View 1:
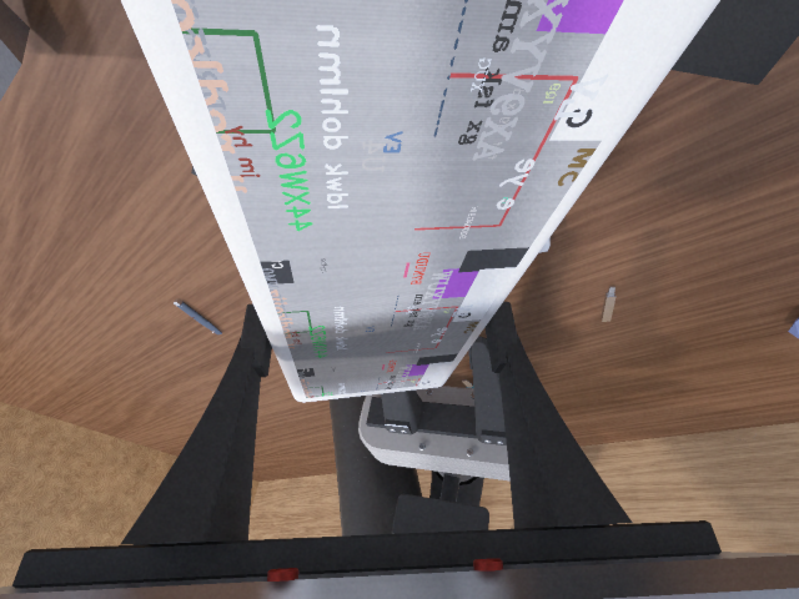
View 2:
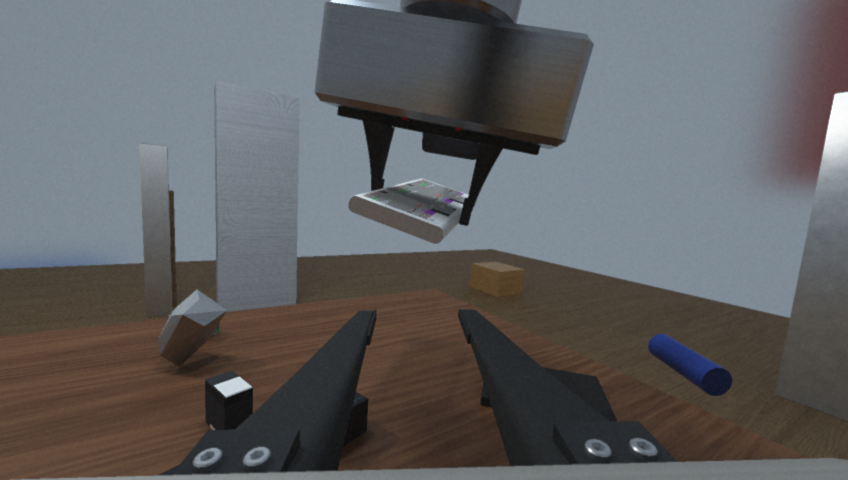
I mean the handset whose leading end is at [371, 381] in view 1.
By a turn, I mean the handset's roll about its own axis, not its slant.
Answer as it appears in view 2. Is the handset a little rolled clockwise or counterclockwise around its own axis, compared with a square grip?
clockwise

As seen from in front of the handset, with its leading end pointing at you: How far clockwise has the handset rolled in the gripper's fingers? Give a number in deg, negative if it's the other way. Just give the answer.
+6

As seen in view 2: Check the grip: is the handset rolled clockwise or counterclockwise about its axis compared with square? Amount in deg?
clockwise, 6°
